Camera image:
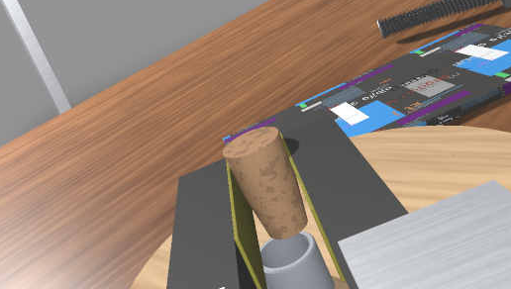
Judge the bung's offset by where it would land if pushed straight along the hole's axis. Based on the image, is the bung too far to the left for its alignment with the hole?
No
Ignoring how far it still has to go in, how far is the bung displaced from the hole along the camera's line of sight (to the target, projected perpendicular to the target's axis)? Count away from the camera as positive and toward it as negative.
-5.2 mm
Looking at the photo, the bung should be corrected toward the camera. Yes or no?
No
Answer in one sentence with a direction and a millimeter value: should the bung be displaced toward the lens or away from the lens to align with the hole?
It should be displaced 5.2 mm away from the lens.
